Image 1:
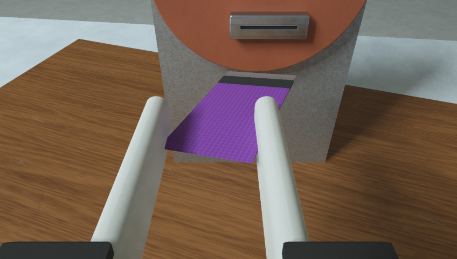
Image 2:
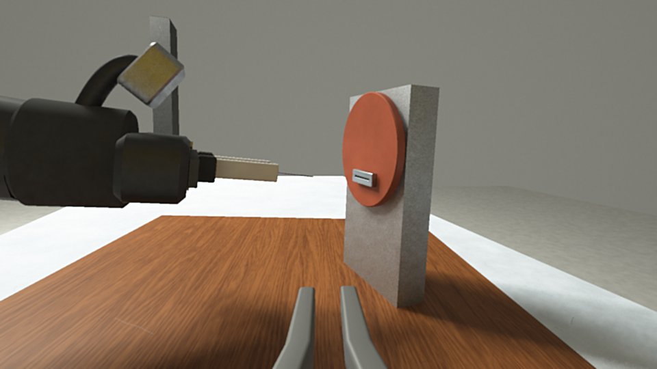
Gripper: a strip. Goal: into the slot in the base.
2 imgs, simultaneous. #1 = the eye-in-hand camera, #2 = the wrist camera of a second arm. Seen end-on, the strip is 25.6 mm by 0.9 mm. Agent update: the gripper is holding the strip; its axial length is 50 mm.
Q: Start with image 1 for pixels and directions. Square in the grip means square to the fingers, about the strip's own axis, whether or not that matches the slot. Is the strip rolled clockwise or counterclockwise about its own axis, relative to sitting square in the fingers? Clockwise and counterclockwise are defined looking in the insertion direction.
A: counterclockwise
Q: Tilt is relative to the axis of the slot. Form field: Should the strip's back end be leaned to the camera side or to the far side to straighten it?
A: The back end should be leaned 10.1° to the far side.
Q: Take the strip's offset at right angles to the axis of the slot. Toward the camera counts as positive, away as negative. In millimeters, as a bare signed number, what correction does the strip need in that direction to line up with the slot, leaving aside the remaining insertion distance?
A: -2
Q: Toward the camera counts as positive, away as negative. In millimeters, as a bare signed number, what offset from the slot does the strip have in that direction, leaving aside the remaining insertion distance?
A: 2
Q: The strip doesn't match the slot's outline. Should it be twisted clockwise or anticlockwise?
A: clockwise
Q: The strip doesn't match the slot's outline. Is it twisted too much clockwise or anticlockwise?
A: anticlockwise
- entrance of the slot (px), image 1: (269, 27)
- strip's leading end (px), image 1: (260, 74)
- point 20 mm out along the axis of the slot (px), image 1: (273, 47)
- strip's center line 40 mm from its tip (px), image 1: (218, 133)
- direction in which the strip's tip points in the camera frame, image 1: [0.36, -0.53, 0.77]
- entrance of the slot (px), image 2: (361, 177)
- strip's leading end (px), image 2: (313, 176)
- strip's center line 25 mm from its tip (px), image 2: (283, 173)
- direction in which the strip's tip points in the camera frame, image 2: [0.99, 0.11, 0.04]
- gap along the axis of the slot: 43 mm
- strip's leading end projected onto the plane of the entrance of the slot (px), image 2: (358, 176)
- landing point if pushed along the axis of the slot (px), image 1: (254, 26)
